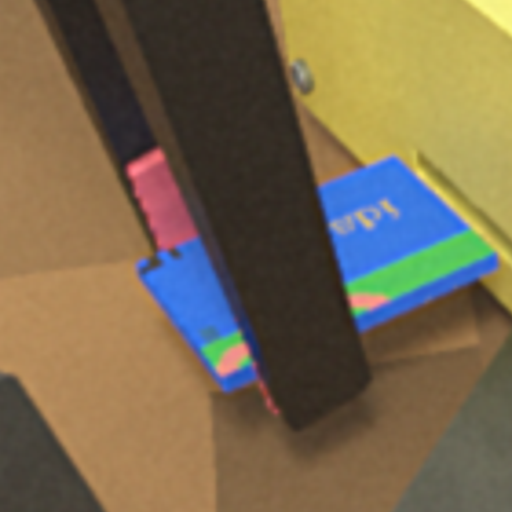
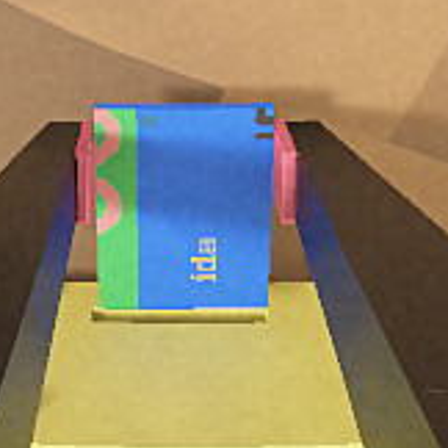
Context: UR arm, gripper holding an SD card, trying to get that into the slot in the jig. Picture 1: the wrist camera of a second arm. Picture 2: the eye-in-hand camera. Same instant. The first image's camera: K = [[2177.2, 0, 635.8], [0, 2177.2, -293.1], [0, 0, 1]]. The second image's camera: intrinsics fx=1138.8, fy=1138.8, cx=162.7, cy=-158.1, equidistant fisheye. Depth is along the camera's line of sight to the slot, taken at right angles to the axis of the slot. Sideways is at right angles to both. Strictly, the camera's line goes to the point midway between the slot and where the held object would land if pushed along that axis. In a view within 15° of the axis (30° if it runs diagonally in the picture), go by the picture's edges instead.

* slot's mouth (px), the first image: (466, 209)
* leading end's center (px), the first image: (445, 209)
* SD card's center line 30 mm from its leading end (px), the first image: (195, 317)
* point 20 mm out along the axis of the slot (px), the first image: (304, 279)
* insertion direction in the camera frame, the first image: [0.83, -0.27, 0.48]
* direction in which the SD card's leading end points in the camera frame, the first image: [0.83, -0.27, 0.48]
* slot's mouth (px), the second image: (179, 315)
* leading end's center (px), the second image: (183, 305)
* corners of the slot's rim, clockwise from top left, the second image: (94, 308), (265, 309), (266, 321), (92, 320)
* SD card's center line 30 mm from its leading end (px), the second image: (184, 119)
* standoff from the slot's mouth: 0.23 cm
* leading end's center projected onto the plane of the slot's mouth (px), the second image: (183, 318)
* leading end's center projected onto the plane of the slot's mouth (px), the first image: (463, 201)

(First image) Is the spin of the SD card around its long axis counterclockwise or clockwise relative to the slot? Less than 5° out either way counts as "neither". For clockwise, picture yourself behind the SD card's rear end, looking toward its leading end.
neither

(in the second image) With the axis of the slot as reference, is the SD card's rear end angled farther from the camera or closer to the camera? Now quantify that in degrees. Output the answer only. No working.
0°
